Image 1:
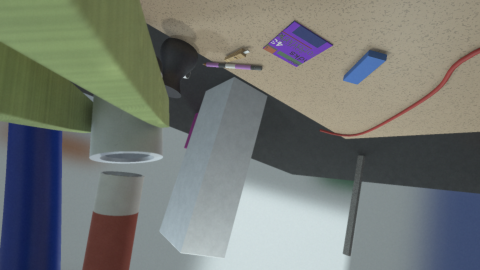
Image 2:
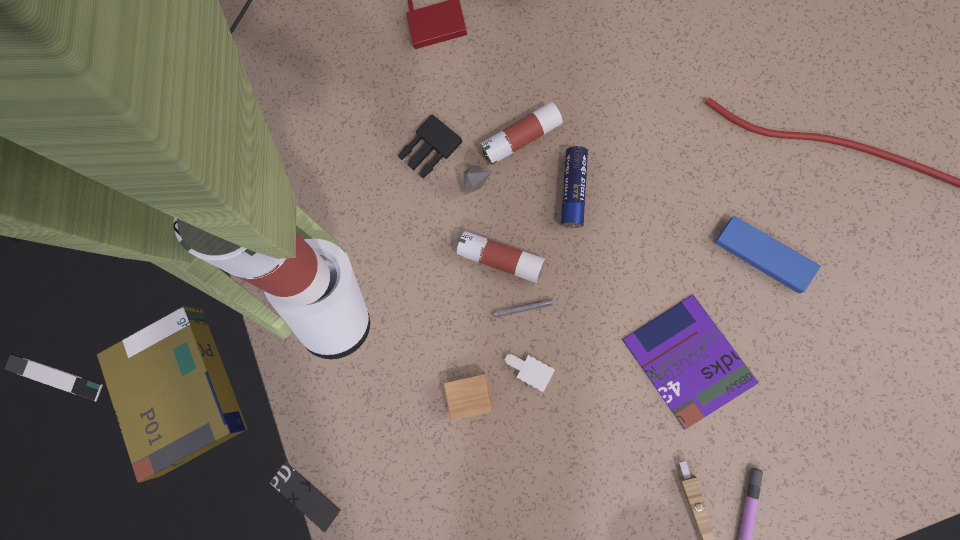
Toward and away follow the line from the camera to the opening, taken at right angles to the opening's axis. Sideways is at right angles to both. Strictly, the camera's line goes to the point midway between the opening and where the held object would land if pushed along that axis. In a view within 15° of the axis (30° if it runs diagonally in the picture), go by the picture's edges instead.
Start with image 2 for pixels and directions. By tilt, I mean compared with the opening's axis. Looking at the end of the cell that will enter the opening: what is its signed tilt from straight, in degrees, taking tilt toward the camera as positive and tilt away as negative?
-13°
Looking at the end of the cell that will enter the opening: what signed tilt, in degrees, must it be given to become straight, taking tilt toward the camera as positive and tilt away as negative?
13°
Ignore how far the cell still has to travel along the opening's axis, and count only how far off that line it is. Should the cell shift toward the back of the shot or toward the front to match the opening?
Toward the back
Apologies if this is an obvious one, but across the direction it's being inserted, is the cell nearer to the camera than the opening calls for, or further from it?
nearer
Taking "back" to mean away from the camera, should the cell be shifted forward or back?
back
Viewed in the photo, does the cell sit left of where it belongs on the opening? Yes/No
Yes
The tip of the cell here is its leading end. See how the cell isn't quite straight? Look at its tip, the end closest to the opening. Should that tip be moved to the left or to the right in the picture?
Left
